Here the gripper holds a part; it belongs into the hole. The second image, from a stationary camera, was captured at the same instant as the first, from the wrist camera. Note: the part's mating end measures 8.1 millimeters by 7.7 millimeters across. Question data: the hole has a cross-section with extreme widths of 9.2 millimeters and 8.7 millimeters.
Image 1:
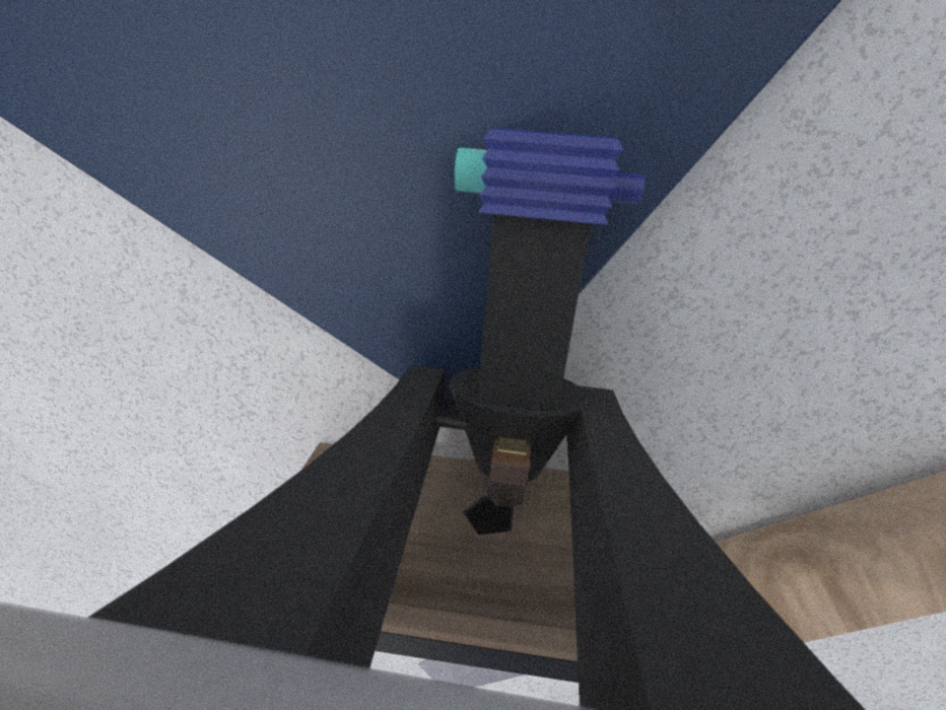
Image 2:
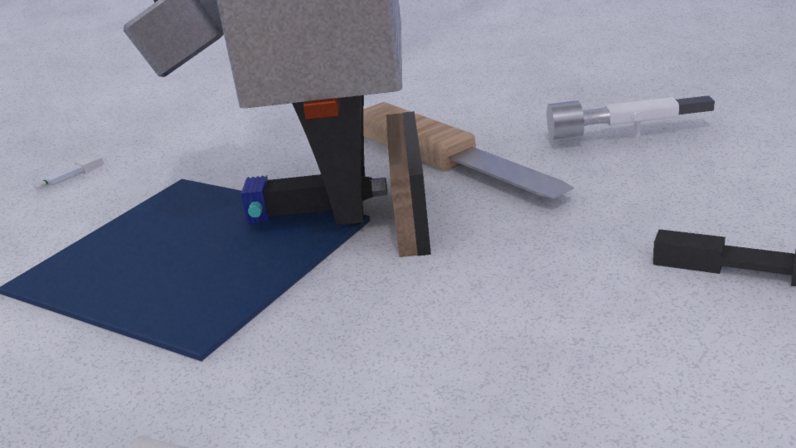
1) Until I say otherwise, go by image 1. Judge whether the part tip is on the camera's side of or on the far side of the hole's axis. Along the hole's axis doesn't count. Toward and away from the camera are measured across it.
Far side
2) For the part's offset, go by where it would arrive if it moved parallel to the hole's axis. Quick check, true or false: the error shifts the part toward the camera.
False
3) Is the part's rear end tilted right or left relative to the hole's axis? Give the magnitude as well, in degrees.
2 degrees right
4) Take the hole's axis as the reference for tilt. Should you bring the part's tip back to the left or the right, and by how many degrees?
The right, 2°
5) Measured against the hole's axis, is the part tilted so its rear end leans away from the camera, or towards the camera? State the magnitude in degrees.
1 degree away
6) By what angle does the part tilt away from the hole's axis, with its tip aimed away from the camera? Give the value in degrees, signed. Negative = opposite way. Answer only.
-1
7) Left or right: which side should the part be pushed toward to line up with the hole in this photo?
left
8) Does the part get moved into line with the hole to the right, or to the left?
left
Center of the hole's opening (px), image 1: (490, 515)
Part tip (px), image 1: (504, 493)
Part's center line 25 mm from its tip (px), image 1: (519, 379)
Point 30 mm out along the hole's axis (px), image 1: (499, 377)
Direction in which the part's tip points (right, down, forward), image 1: [-0.07, 0.89, 0.45]
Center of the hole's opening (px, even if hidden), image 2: (392, 180)
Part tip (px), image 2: (386, 185)
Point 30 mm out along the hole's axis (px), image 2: (323, 187)
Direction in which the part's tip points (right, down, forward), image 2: [0.99, -0.10, -0.05]
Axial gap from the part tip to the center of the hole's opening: 2.9 mm
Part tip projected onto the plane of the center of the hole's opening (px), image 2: (393, 184)
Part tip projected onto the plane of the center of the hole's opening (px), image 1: (503, 504)
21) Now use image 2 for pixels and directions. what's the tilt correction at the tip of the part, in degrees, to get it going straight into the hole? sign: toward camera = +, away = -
-2°
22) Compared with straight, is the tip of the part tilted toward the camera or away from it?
The tip is tilted 2° toward the camera.
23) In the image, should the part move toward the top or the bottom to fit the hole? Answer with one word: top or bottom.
top
